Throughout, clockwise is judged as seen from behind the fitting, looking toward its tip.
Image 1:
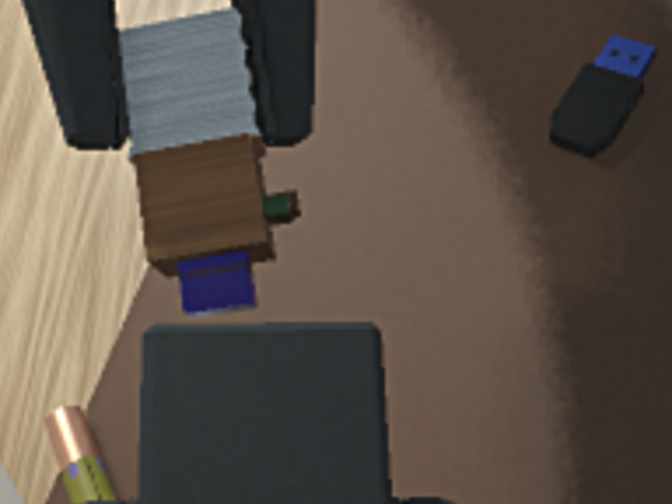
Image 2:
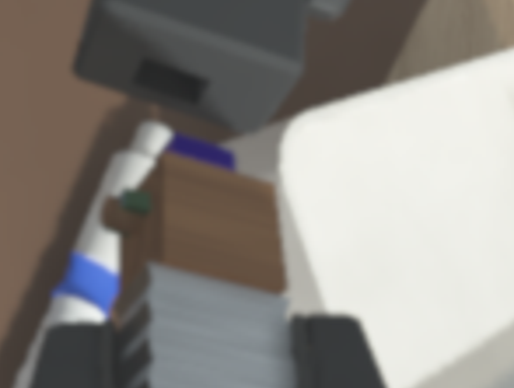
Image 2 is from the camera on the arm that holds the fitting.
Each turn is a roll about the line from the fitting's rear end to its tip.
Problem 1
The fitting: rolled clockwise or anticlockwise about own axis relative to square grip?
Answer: Clockwise
